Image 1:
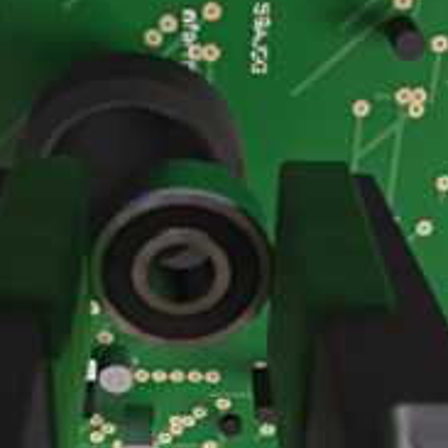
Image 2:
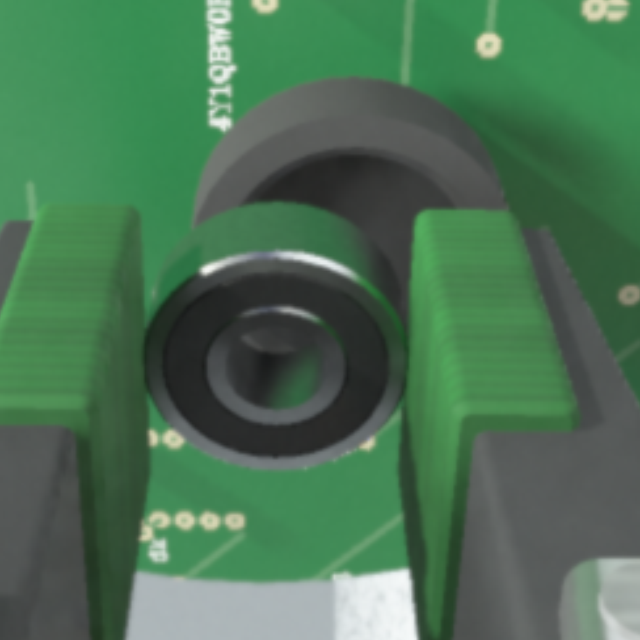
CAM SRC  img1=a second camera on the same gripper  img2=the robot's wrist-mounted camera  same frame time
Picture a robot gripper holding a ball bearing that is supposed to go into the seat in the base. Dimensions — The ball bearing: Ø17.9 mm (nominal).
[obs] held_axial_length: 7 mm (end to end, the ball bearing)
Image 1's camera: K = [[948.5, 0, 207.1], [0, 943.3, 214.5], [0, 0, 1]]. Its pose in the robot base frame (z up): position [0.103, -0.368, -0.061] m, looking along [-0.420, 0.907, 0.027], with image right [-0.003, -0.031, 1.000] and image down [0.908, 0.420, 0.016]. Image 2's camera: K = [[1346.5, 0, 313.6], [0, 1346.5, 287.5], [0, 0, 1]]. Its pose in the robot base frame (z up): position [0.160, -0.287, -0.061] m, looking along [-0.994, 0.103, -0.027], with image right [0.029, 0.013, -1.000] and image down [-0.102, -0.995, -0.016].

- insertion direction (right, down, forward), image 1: [-0.02, -0.49, 0.87]
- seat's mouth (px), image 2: x=352, y=268
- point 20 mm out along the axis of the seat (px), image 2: x=365, y=417
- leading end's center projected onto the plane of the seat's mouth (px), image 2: x=278, y=253
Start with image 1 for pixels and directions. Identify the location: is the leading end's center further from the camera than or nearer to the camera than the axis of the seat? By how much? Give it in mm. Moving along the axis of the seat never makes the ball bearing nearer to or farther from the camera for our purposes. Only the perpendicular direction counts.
further, 1 mm
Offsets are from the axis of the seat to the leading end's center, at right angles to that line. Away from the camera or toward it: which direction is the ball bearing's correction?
Toward the camera.
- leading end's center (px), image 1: x=181, y=239
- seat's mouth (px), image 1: x=128, y=187
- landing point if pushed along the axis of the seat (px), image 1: x=181, y=197
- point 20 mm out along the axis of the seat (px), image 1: x=116, y=290
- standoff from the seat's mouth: 9 mm
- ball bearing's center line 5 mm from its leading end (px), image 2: x=276, y=353
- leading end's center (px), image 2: x=277, y=313
